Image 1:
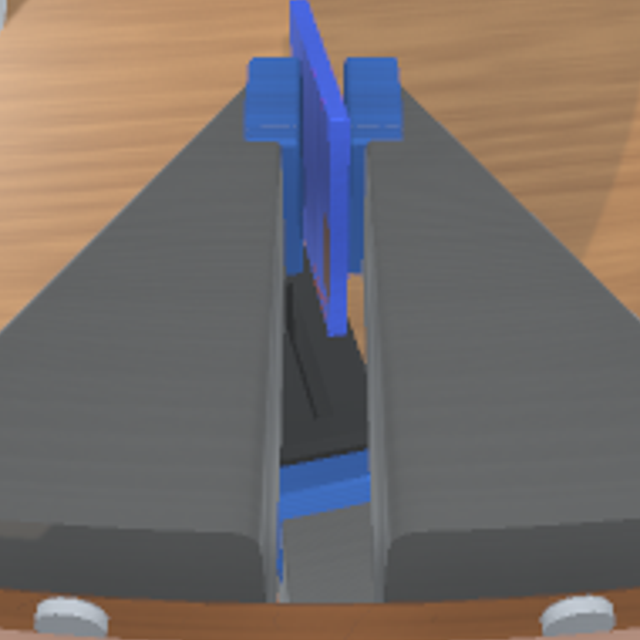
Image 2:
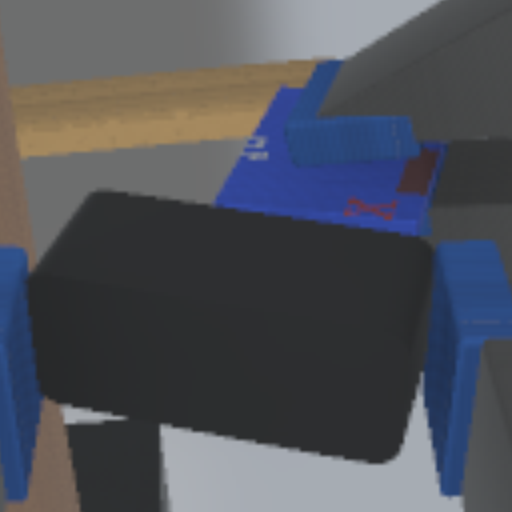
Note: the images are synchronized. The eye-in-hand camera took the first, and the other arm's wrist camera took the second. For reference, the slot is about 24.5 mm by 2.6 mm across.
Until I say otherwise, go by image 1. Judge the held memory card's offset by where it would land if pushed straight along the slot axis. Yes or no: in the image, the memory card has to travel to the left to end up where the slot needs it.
Yes
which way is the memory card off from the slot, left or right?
right
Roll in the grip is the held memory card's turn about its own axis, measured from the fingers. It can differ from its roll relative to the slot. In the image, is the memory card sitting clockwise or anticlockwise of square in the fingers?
anticlockwise
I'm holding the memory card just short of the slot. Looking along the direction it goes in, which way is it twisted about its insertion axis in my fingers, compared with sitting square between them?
Counterclockwise
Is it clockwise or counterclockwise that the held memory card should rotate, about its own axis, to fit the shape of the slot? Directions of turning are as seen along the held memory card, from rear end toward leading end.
counterclockwise
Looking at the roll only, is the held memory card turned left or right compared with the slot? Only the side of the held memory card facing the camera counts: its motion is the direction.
left
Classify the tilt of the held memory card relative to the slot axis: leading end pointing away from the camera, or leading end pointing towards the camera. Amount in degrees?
towards, 0.5°
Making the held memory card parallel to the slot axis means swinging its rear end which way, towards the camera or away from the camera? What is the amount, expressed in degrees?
towards, 0.5°
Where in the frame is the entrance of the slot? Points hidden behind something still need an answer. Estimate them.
(302, 347)
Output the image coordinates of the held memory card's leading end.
(319, 266)
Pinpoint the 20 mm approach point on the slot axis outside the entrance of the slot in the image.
(298, 241)
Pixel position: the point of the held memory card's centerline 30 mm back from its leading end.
(317, 68)
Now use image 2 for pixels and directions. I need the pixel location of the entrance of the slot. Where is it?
(275, 277)
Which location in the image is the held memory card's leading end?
(314, 219)
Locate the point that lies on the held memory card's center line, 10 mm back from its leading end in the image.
(332, 177)
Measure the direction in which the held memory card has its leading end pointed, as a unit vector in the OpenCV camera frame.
[-0.30, 0.50, -0.82]
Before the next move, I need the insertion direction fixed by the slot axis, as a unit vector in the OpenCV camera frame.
[-0.30, 0.51, -0.81]
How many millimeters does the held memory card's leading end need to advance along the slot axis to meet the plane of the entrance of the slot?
15.5 mm
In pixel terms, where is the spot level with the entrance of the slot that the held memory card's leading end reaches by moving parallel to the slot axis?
(280, 296)
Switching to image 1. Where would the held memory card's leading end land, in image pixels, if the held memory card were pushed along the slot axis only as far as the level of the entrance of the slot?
(320, 347)
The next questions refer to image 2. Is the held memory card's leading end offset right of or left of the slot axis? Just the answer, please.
right
